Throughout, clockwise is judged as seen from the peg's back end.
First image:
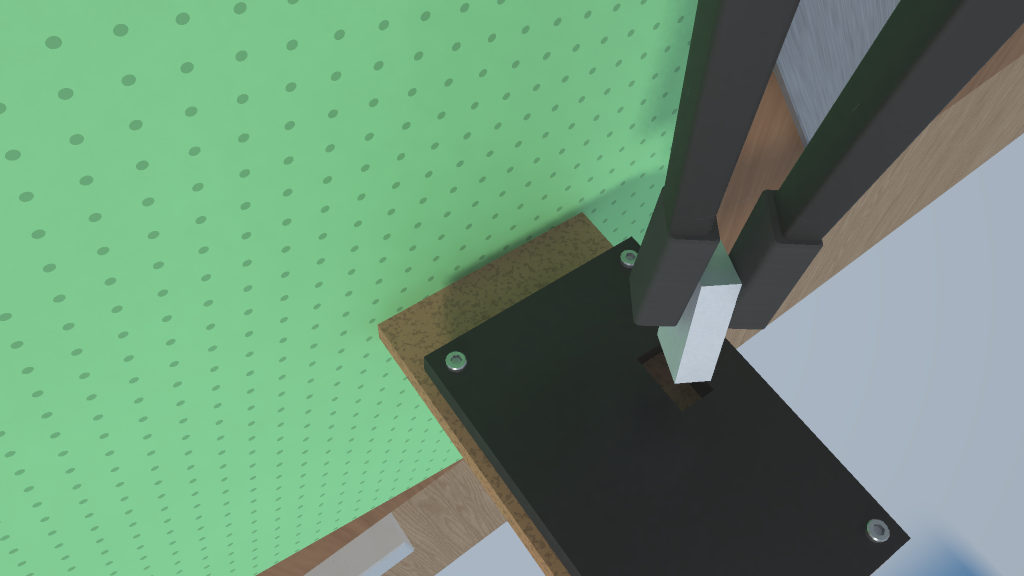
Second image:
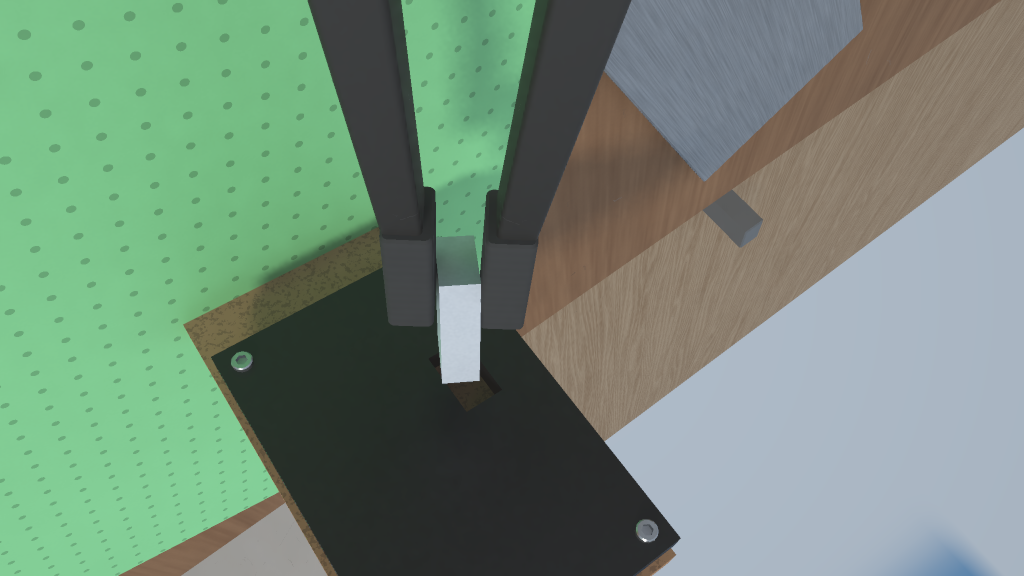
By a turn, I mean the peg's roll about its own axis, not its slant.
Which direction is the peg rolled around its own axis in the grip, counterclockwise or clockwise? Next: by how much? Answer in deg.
counterclockwise, 6.3°

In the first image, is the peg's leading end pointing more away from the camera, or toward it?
away
